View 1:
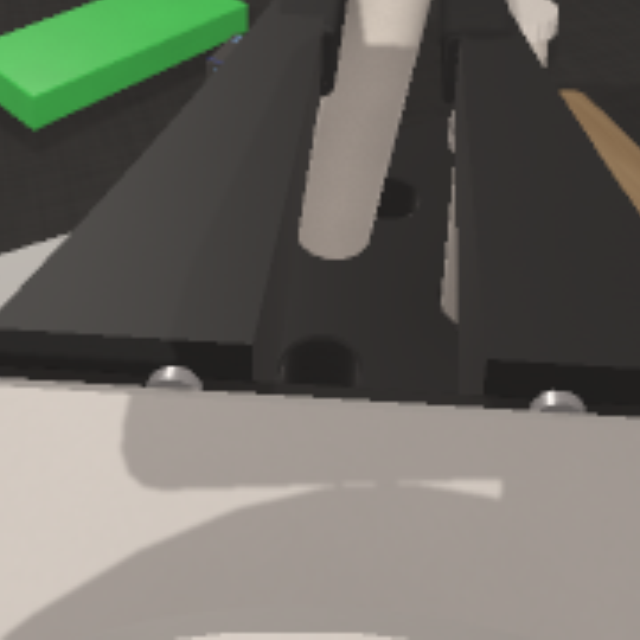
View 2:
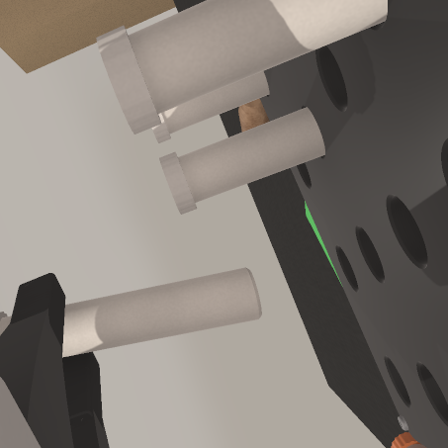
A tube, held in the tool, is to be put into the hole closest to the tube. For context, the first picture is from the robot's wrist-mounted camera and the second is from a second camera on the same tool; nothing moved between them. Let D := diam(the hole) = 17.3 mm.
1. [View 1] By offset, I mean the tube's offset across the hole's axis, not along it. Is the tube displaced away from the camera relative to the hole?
No

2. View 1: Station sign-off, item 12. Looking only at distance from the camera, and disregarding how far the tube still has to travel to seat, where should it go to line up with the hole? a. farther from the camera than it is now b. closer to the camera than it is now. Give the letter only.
a

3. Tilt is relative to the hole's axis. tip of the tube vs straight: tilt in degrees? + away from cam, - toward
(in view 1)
+2°

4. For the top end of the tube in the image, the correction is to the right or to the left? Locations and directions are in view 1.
left

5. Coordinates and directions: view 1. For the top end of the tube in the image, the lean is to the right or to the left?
right
